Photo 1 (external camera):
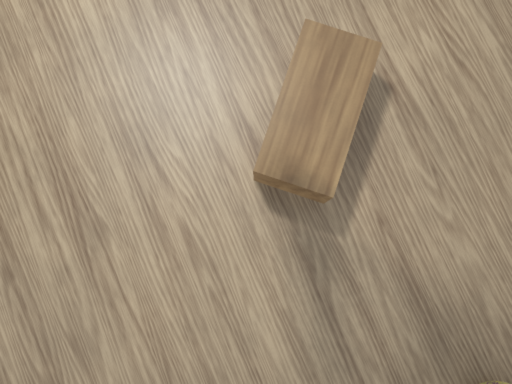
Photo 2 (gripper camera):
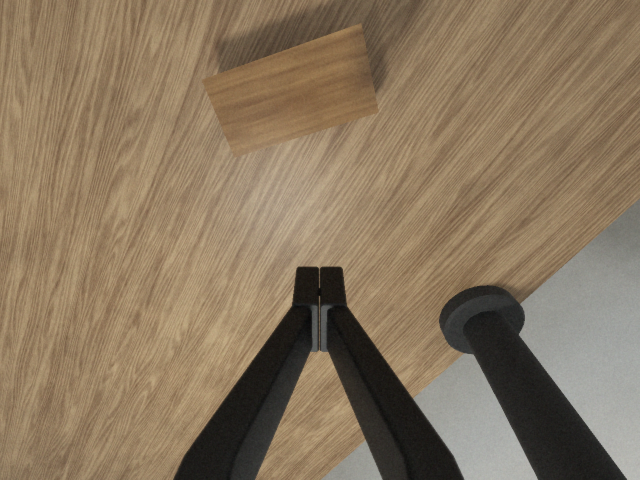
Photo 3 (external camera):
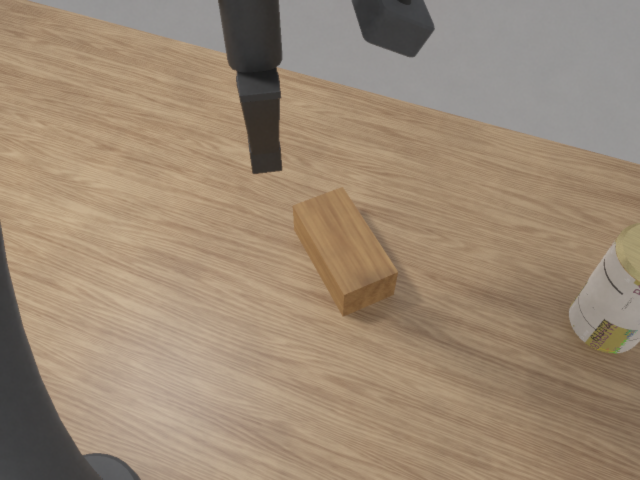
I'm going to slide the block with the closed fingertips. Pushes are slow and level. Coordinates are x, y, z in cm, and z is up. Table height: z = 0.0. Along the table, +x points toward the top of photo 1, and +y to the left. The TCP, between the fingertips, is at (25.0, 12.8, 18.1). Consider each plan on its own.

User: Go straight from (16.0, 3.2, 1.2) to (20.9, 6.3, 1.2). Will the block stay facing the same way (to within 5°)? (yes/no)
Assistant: no

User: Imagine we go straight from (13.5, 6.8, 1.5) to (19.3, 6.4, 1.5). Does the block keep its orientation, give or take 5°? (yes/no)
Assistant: yes

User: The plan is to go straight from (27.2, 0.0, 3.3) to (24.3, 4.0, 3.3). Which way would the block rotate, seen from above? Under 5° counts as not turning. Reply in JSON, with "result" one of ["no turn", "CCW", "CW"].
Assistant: {"result": "CCW"}
